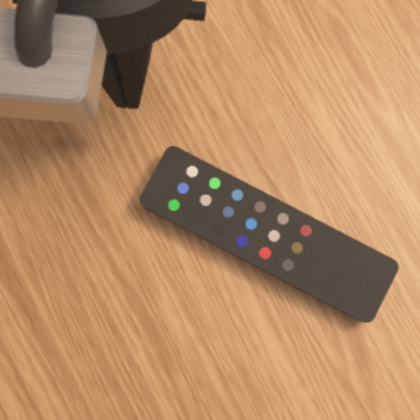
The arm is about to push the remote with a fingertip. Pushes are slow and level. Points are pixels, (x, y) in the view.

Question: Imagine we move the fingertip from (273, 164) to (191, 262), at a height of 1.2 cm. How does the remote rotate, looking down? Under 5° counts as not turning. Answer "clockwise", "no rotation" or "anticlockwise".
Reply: anticlockwise
